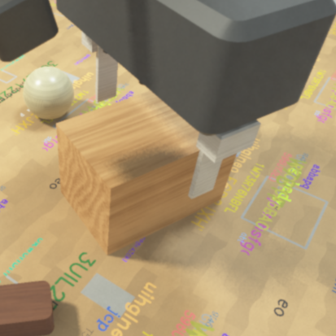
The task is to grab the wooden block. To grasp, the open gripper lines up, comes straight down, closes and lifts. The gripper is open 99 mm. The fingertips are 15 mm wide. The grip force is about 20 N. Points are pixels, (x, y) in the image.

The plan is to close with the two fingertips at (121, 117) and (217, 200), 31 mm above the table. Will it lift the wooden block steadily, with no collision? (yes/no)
yes
